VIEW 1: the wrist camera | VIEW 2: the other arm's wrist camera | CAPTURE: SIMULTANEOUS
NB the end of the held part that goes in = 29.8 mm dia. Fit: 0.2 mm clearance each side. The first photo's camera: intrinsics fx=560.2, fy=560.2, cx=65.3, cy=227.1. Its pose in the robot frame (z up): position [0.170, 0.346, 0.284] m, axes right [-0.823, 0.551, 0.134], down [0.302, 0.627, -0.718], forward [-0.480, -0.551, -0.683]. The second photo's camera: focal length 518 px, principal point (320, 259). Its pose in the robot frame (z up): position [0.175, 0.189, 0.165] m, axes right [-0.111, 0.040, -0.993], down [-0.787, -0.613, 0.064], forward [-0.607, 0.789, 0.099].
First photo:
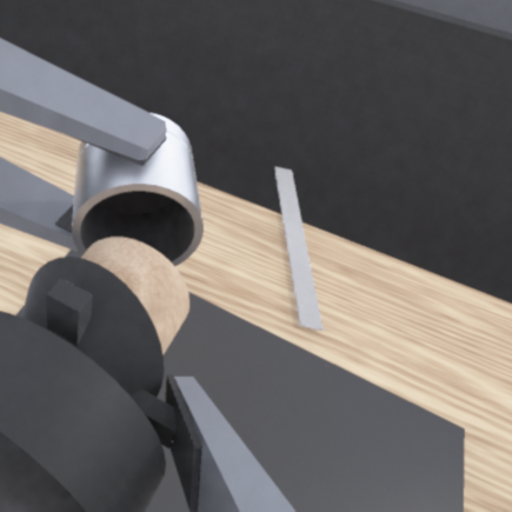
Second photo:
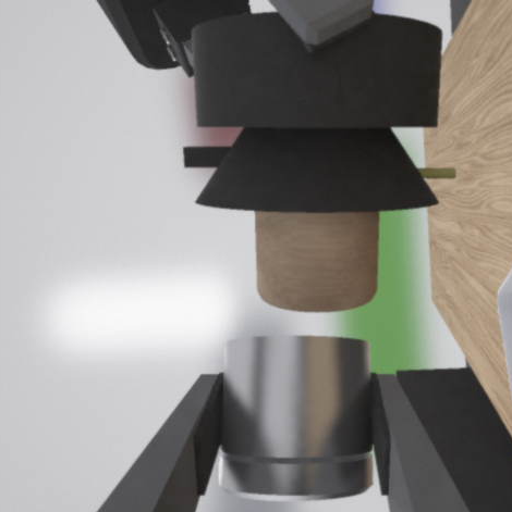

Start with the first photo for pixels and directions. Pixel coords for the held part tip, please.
(137, 281)
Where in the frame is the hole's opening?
(136, 233)
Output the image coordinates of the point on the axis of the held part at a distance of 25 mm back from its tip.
(86, 352)
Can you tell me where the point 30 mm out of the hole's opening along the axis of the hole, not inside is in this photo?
(140, 327)
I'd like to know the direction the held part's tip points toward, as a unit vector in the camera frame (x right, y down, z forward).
[0.54, -0.59, 0.60]
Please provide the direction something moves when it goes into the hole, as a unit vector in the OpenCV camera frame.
[0.06, -0.71, 0.70]
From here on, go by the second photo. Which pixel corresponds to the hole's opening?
(298, 343)
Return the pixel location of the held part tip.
(317, 293)
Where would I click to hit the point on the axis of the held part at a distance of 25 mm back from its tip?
(317, 193)
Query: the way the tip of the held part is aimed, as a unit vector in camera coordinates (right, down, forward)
[0.00, 0.97, 0.25]
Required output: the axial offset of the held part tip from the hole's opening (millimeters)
13
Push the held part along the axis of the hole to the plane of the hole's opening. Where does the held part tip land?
(317, 343)
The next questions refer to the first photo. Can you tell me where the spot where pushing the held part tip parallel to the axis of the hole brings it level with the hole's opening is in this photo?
(135, 245)
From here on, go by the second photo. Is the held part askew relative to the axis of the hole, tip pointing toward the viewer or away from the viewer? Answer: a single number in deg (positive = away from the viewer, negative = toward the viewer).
29.4
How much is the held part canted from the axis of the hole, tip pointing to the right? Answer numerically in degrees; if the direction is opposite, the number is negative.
0.5
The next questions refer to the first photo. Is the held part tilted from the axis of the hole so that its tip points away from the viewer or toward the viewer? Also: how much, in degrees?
4.2° away
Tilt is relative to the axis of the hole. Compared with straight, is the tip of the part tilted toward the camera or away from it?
The tip is tilted 4.2° away from the camera.
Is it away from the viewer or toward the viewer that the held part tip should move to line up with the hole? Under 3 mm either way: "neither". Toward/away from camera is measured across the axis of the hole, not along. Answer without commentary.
toward
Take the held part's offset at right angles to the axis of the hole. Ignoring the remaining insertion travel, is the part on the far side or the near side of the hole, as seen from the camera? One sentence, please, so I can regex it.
It is on the far side.
